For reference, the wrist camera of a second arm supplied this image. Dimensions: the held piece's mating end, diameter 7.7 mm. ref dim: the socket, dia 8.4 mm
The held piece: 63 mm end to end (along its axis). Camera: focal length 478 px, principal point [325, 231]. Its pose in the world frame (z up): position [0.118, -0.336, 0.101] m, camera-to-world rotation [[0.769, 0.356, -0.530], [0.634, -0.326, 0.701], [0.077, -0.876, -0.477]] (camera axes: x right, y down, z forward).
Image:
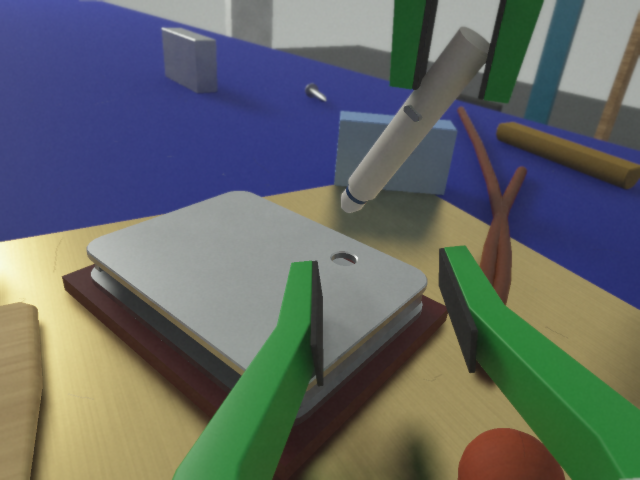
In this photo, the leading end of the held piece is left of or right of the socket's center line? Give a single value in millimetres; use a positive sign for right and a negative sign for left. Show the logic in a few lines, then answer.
Tip at [346, 207], socket at [344, 258]
Gap along the axis ≈ 16.8 mm
Pushed straight in, it lands at [341, 252]
Its miss has a component of 2.9 px left
Scale that way ≈ 2.99 px/mm
Offset = 2.9 / 2.99 = 1.0 mm
Answer: -1.0

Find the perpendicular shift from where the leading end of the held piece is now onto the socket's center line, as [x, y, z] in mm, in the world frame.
[3.0, -2.6, 0.0]

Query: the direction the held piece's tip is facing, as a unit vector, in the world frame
[-0.49, -0.01, -0.87]

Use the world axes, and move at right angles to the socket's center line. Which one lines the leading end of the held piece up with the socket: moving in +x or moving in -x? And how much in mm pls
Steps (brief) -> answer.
Move right ≈ 1.0 mm, along [0.83, 0.56, 0.00]
Move away from the camera ≈ -3.8 mm, along [-0.56, 0.83, 0.00]
x: 1.0 × 0.83 + -3.8 × -0.56 = 3.0 mm
Answer: 3.0 mm +x

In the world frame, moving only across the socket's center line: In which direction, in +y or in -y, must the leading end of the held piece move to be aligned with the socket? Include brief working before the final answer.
Move right ≈ 1.0 mm, along [0.83, 0.56, 0.00]
Move away from the camera ≈ -3.8 mm, along [-0.56, 0.83, 0.00]
y: 1.0 × 0.56 + -3.8 × 0.83 = -2.6 mm
Answer: -y

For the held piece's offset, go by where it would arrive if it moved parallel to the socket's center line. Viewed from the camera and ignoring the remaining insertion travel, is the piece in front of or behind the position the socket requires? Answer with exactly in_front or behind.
behind

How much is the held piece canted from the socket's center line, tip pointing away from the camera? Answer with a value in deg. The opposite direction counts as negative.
+17

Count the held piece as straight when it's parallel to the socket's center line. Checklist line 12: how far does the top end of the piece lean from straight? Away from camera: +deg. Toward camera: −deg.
-17°

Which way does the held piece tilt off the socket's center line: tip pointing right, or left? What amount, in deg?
24° left

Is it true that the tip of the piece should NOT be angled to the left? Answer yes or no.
yes

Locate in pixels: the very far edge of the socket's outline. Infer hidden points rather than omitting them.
[344, 251]

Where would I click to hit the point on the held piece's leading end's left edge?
[340, 204]

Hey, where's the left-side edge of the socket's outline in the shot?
[331, 256]

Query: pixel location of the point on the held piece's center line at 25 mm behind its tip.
[388, 153]
